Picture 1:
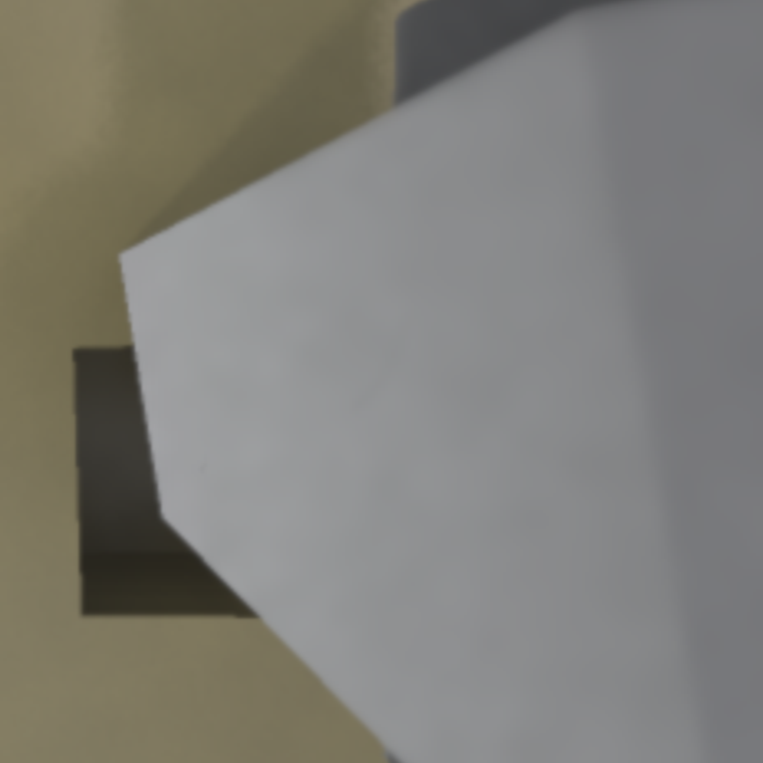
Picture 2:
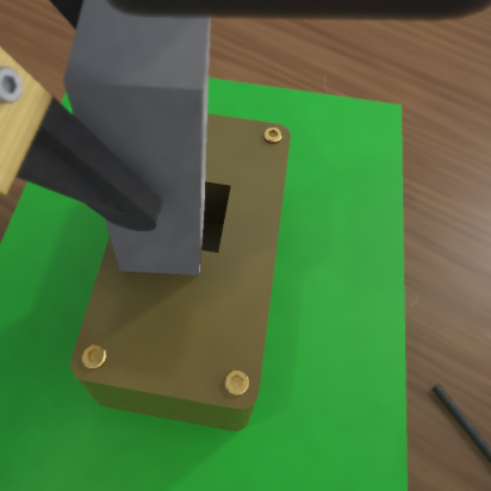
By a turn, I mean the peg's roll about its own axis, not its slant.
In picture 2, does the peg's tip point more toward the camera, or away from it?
away

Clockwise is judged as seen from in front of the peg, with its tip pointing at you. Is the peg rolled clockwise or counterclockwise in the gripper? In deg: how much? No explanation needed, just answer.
10° clockwise

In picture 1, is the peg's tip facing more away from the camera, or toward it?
away

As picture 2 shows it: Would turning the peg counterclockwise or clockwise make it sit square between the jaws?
clockwise
